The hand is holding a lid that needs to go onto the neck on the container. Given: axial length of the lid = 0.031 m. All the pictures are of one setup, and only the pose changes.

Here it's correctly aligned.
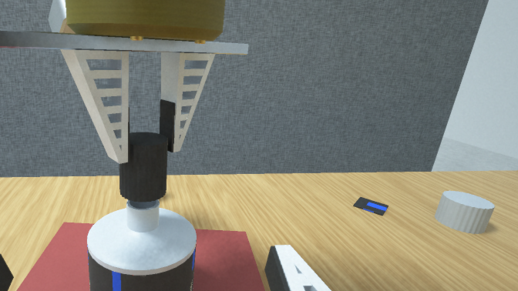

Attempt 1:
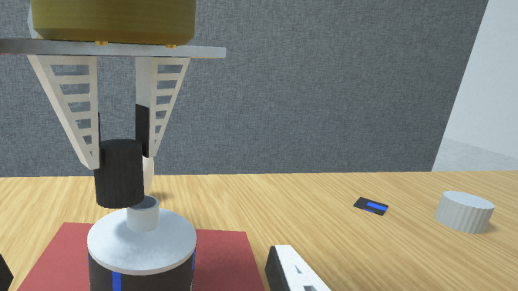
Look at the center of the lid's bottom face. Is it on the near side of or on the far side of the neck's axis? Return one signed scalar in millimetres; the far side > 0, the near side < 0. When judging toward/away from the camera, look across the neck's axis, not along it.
-3.8
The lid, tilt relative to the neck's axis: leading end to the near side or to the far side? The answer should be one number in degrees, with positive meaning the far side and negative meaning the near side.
-6
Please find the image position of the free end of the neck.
(143, 202)

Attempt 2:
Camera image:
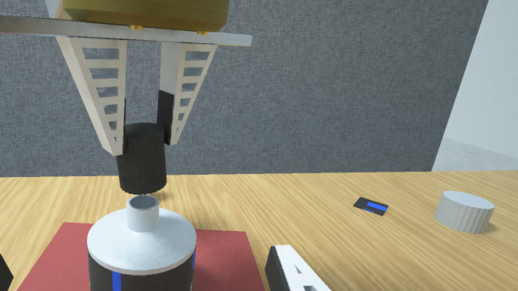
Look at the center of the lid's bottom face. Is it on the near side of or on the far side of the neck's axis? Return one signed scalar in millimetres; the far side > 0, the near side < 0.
-0.4
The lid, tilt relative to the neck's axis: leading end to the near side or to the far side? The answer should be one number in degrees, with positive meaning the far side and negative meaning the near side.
+3
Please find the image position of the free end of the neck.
(143, 202)

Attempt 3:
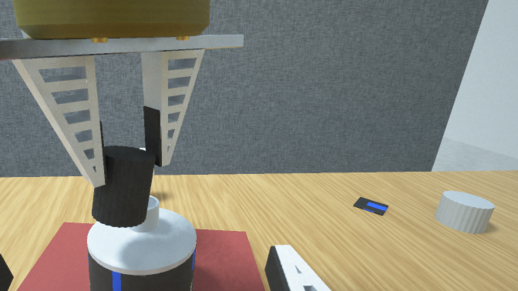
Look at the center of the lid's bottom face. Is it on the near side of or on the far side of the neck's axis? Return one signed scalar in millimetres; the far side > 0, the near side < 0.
-25.0
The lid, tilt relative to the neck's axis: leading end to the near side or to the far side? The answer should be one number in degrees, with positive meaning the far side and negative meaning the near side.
-5
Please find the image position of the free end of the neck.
(143, 202)

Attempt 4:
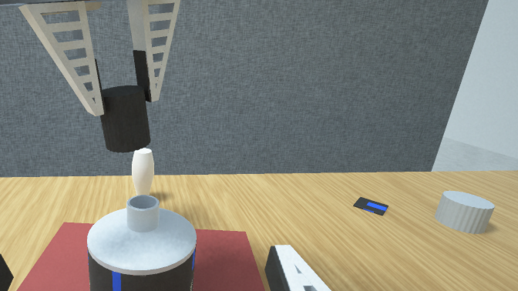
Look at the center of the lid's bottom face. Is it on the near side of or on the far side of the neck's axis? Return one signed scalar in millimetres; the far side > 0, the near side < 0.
+15.8
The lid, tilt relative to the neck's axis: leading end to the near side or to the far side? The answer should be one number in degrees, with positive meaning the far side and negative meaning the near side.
+5
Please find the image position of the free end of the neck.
(143, 202)

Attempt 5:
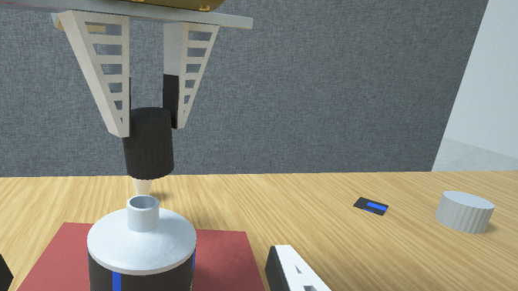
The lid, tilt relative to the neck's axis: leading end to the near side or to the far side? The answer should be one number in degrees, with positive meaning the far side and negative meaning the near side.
+5
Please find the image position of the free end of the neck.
(143, 202)

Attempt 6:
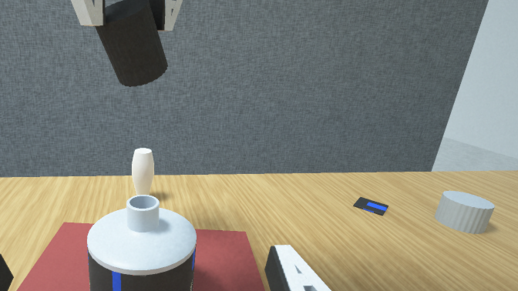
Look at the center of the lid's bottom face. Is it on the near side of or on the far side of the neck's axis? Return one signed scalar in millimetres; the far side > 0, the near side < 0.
+3.0
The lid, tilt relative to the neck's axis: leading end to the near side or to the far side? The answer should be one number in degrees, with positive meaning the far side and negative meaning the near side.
+23
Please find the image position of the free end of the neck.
(143, 202)
